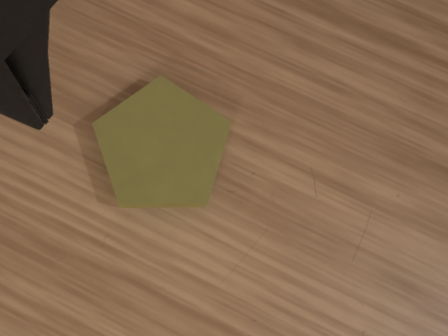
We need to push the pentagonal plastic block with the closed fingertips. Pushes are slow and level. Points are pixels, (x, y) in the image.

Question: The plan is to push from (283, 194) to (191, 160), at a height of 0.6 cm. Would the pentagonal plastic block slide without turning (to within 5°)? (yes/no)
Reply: yes
